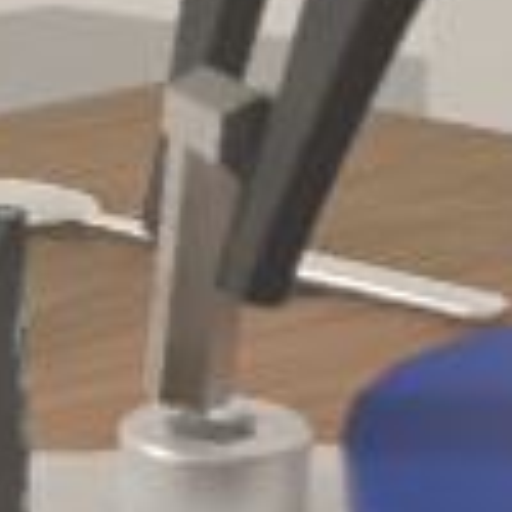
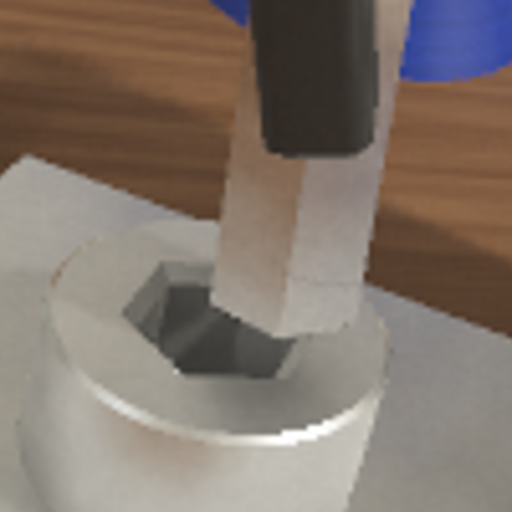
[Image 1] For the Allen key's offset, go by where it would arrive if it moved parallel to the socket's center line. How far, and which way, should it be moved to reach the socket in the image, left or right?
3 mm right

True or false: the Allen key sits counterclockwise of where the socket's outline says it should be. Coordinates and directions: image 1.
True.

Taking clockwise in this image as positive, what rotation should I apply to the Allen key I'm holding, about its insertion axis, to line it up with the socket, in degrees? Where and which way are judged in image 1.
+13.7°

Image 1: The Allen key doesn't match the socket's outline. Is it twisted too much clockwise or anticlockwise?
anticlockwise

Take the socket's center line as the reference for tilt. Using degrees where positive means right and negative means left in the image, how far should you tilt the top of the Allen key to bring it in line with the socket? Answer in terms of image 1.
-5.4°
